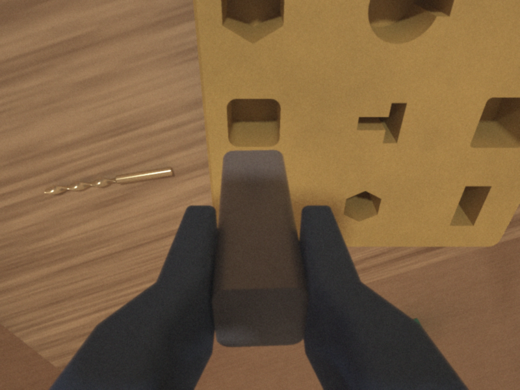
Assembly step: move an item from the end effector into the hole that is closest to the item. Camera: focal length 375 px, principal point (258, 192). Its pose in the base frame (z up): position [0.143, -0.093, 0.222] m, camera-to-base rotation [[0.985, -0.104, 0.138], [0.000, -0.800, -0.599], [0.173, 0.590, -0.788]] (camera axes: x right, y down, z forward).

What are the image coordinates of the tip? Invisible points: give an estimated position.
(253, 176)

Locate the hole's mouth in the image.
(253, 123)

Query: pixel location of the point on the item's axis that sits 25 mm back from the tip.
(256, 229)

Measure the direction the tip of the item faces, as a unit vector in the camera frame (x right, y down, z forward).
[-0.04, -0.58, 0.81]

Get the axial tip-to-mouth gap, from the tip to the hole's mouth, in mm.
30.8 mm

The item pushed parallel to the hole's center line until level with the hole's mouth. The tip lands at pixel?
(254, 129)

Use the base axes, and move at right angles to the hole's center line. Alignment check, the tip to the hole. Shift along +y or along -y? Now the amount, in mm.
+y, 2.5 mm

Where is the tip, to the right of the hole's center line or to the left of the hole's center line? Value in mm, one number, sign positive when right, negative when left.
+0.3

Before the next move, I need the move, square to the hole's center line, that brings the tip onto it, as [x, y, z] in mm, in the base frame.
[-0.2, 2.5, 0.0]

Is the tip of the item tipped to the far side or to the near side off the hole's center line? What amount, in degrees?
Far side, 1 deg

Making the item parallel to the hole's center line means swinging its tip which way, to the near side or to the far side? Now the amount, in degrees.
Near side, 1 deg

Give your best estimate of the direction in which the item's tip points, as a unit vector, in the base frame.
[0.13, -0.02, -0.99]

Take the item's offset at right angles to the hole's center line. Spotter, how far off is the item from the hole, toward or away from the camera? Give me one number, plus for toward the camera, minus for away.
-2.5 mm

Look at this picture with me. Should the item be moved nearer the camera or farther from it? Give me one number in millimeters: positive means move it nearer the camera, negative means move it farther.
+2.5 mm

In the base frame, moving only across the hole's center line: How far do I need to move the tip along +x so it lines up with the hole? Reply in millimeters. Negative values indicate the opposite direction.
-0.2

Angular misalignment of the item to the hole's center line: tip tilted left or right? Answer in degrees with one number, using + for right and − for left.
-2

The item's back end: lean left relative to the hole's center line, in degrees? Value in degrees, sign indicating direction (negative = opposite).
-2
